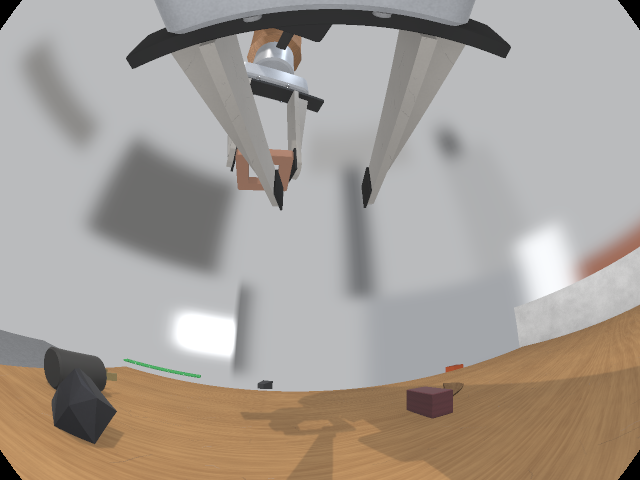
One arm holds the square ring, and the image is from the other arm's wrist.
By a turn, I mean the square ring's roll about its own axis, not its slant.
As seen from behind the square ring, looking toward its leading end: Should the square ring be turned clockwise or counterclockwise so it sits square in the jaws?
Counterclockwise
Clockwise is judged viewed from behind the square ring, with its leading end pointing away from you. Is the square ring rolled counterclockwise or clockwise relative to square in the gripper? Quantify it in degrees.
13 deg clockwise
